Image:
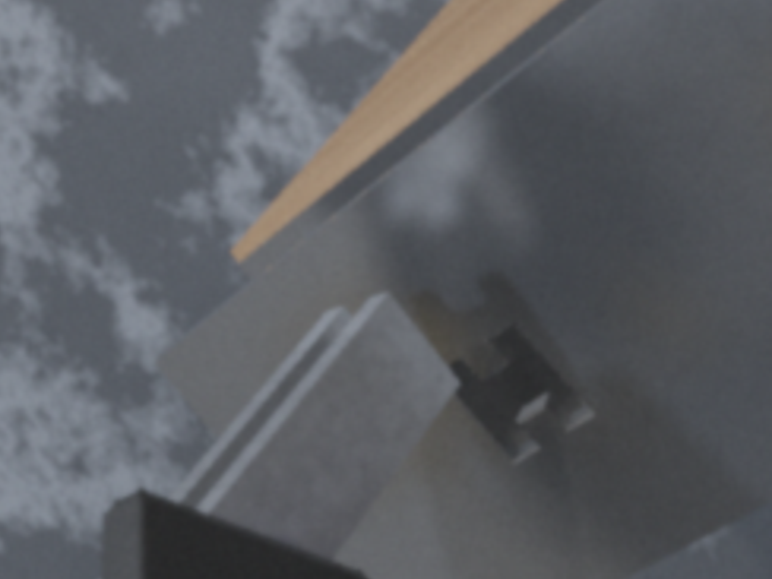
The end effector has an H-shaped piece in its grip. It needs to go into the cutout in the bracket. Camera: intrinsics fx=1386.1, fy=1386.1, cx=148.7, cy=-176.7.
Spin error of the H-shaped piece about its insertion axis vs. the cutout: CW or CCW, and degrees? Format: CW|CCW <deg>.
CW 6.4
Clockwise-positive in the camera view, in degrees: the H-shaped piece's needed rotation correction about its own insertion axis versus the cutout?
-6.4°
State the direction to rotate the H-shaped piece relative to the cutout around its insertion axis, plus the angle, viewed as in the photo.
counterclockwise, 6.4°
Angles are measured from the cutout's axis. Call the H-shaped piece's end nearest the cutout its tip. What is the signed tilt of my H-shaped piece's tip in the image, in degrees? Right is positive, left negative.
7.4°
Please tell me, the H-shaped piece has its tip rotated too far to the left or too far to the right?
Too far to the right.
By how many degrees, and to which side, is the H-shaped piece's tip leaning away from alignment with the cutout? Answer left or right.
7.4 degrees, right
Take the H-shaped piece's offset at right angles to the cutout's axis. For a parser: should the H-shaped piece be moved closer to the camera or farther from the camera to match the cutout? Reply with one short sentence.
It should be moved farther from the camera.
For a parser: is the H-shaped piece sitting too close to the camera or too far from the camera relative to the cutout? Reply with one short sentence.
It is too close to the camera.
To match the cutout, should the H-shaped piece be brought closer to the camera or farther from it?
Farther
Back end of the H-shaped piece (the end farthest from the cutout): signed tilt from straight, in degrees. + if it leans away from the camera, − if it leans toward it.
20.3°
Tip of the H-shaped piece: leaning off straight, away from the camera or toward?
Toward
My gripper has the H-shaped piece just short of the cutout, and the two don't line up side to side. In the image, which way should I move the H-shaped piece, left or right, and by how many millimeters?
Right, 9.1 mm
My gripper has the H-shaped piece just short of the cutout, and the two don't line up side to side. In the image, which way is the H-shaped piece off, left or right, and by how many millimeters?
Left, 9.1 mm
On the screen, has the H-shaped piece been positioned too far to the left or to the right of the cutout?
It has been positioned too far to the left.
